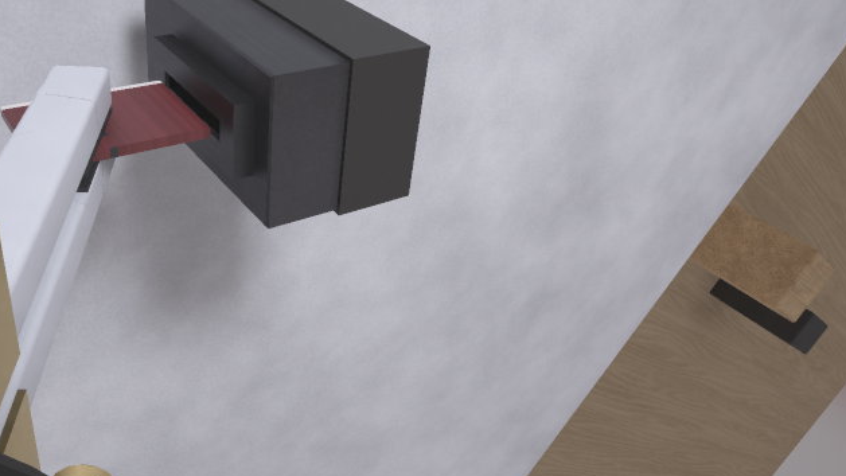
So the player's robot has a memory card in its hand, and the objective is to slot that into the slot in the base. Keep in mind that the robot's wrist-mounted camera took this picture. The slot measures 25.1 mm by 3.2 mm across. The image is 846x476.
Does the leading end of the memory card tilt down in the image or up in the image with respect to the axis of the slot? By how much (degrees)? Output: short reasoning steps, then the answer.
Leading end at [184, 107]
10 mm back along its center line: [135, 116]
If it were straight, that would be at [135, 116]
The difference has a component of 0.0 px up in the image
At about 5.29 px/mm, that's 0.0 / 5.29 = 0.0 mm
Its tail end leans asin(0.0 / 10) = 0° that way
=> 0°
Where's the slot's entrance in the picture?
[190, 104]
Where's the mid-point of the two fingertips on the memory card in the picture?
[84, 114]
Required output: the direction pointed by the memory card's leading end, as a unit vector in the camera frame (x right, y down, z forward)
[0.84, -0.23, 0.49]
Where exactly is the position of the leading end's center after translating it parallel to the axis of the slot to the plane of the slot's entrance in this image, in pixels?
[192, 105]
